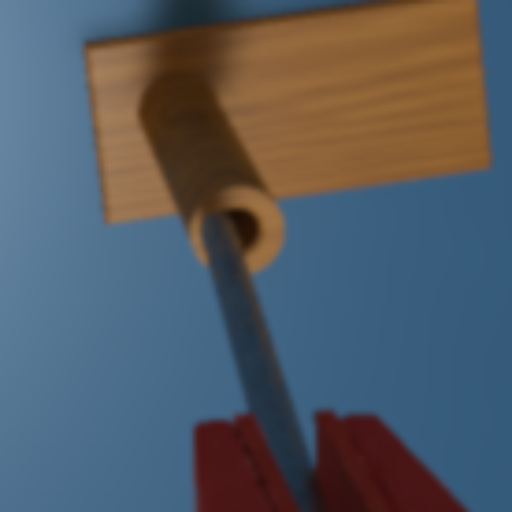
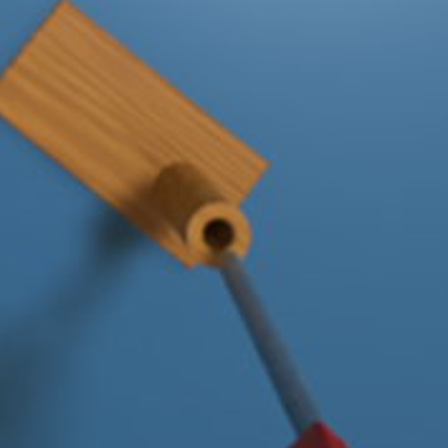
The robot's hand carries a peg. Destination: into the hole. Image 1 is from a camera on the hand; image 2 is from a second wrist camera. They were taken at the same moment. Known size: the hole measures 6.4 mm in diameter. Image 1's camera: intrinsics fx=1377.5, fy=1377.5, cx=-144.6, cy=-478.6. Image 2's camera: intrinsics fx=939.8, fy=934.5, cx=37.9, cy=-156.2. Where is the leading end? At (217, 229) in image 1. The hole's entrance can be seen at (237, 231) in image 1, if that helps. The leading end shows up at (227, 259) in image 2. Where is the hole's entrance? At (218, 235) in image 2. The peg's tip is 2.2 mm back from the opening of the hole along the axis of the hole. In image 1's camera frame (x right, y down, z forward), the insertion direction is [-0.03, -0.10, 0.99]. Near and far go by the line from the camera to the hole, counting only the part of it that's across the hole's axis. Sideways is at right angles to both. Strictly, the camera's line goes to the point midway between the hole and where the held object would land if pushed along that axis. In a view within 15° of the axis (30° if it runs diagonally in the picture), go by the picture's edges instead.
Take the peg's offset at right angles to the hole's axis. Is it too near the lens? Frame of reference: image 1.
Yes

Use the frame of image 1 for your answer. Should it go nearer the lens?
No
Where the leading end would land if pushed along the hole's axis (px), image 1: (212, 219)

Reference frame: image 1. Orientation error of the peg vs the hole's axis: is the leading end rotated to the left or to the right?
Right

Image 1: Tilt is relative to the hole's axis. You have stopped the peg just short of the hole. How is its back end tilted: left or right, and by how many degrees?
Left, 4°
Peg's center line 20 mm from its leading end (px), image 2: (259, 326)

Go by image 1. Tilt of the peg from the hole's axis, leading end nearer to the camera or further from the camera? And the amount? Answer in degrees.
Further, 12°

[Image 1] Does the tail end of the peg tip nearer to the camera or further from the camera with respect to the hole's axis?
Nearer
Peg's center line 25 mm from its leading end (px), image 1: (247, 329)
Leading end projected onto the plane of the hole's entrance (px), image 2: (224, 255)

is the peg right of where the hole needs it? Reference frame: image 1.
no

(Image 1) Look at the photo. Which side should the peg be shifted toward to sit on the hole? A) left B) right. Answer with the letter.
B
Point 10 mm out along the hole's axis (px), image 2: (233, 254)
